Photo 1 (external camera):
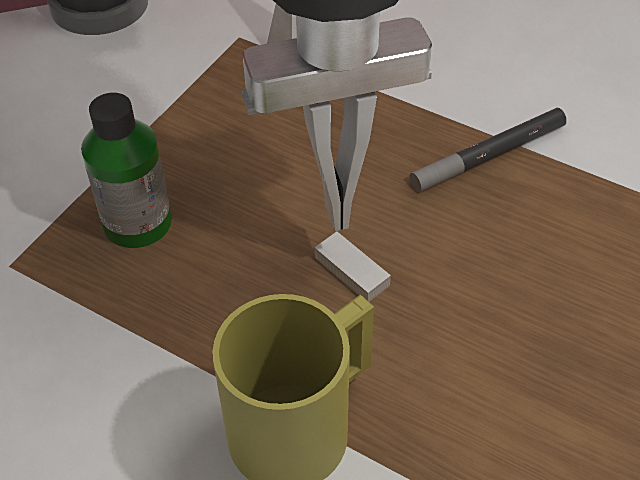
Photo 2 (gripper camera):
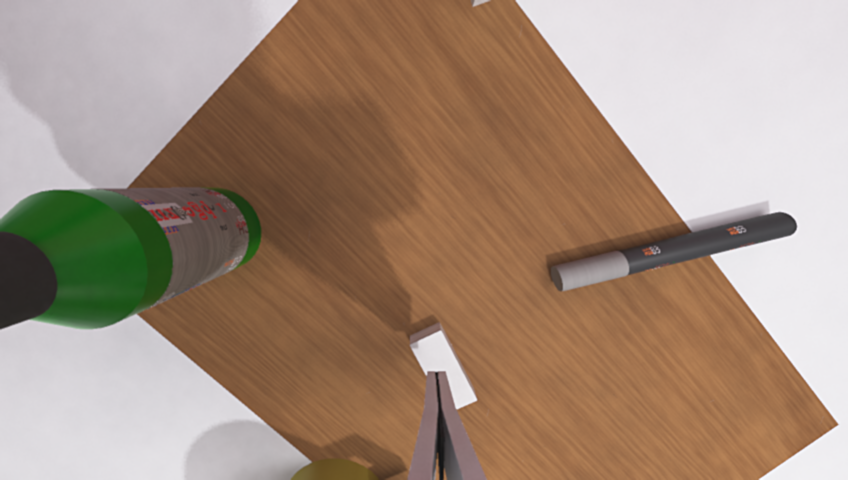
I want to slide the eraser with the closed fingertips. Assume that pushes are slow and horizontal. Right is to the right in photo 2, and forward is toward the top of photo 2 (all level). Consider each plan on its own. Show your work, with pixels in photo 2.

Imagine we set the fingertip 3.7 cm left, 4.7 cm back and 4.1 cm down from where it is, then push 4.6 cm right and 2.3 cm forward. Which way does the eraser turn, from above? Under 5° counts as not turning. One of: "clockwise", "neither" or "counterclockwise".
Center of mass: [443, 367]
Path: [377, 412] to [445, 381]
Looking along the push, its line passes 1.0 cm right of the center of mass.
Pushing on the right turns it counterclockwise.
Answer: counterclockwise

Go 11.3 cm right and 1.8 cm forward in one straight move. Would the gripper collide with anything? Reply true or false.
Path of the gripper's tip: [436, 391] to [654, 358]
Height above the table: 4.7 cm to 4.7 cm
Nothing is in the way.
Answer: false
